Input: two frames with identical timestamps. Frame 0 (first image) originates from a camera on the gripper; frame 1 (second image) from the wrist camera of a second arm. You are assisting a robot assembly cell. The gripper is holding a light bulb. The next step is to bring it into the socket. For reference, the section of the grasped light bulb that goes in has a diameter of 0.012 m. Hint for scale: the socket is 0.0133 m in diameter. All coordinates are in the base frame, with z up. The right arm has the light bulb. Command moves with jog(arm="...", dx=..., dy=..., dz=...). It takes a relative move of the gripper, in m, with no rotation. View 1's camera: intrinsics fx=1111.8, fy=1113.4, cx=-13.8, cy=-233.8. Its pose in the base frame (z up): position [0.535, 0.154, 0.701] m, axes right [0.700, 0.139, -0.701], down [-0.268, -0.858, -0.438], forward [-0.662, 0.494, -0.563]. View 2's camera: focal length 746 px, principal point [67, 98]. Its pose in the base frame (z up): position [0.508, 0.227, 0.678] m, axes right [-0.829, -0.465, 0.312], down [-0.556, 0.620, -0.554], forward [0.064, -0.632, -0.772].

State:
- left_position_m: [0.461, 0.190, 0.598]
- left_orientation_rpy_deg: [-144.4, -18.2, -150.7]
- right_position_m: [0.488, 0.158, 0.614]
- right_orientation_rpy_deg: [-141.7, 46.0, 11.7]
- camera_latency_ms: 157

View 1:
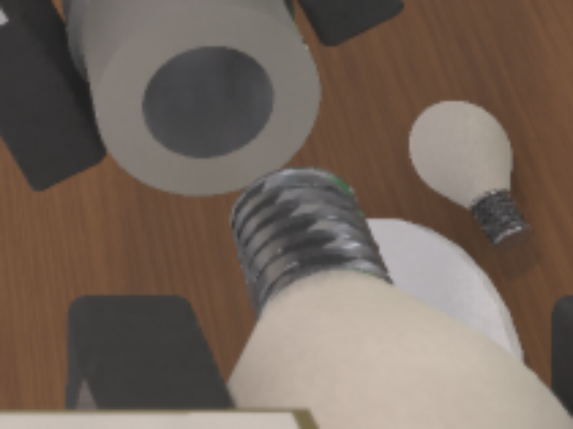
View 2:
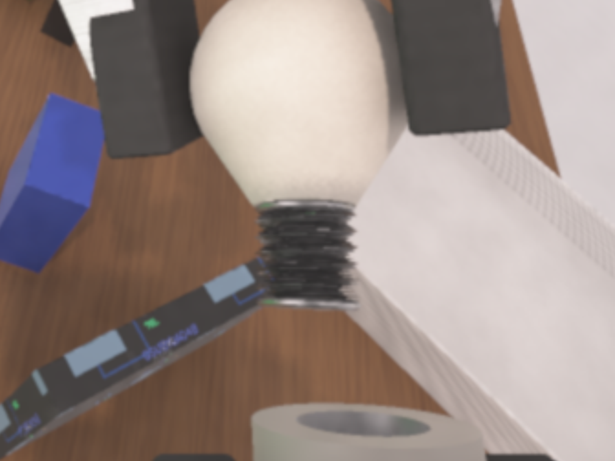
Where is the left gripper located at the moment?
[0.461, 0.190, 0.598]
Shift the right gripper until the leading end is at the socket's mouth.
jog(arm="right", dx=-0.008, dy=0.010, dz=0.002)
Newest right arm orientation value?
[-141.7, 46.0, 11.7]
